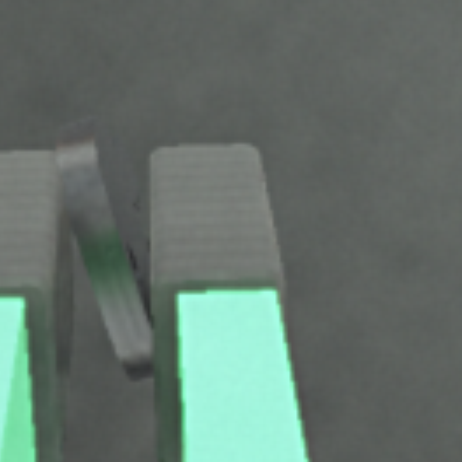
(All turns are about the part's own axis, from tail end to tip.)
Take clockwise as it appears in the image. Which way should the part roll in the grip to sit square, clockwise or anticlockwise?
Clockwise
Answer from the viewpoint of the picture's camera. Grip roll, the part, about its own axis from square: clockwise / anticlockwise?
Anticlockwise
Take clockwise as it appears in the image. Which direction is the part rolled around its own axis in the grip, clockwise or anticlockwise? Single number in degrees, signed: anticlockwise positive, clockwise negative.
16
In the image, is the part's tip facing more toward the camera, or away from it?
Away
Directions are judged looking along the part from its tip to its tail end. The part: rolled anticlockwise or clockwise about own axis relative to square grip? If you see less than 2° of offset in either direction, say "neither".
Clockwise
